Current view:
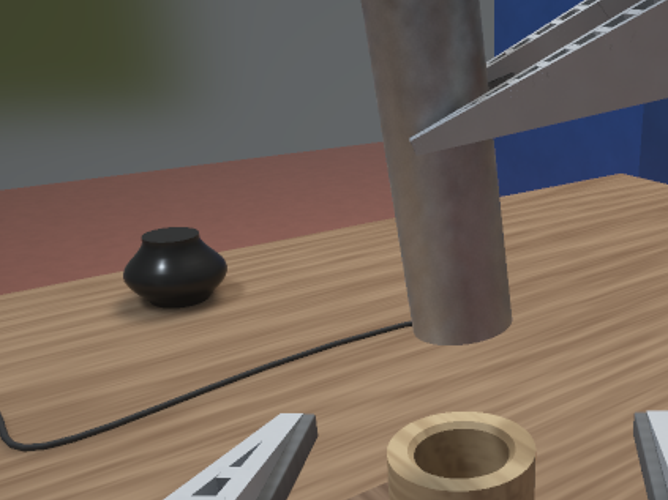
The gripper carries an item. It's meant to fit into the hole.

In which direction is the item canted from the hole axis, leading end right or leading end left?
right
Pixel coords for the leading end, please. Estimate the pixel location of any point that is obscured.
[462, 324]
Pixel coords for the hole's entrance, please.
[461, 448]
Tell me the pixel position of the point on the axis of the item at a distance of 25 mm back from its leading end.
[453, 248]
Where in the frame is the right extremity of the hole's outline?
[509, 446]
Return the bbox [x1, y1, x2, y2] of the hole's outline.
[413, 423, 509, 475]
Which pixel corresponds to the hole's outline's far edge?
[461, 423]
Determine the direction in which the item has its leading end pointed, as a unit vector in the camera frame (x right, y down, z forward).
[0.09, 0.91, 0.41]
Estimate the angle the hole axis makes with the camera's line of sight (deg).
58
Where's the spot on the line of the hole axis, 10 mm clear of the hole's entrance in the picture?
[461, 422]
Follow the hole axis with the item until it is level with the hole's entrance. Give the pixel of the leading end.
[464, 446]
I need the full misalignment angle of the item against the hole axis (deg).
6
